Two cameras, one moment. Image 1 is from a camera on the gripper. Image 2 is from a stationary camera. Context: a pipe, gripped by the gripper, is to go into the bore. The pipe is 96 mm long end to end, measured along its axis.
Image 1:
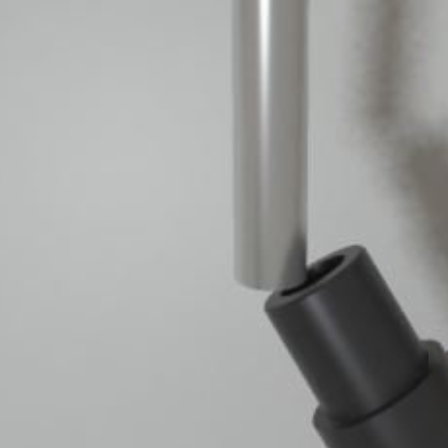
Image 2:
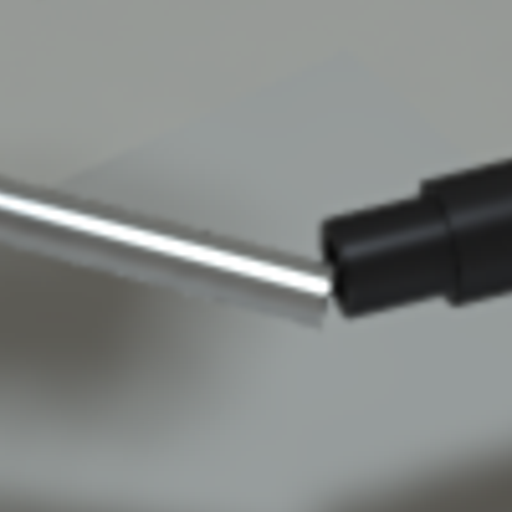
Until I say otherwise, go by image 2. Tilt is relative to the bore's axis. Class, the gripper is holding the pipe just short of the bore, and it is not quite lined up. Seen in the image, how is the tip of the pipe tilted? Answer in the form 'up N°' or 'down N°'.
down 29°
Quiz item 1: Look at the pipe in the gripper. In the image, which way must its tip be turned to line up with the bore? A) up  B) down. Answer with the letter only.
A
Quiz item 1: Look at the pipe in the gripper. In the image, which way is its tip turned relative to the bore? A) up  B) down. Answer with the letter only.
B
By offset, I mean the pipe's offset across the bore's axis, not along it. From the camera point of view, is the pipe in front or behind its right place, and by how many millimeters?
In front, 3 mm
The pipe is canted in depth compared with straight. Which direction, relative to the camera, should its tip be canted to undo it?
Away from the camera
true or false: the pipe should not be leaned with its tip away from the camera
false
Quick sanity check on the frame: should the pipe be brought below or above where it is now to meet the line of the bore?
Above
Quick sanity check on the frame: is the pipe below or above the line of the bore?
Below
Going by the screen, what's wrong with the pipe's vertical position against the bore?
It's low
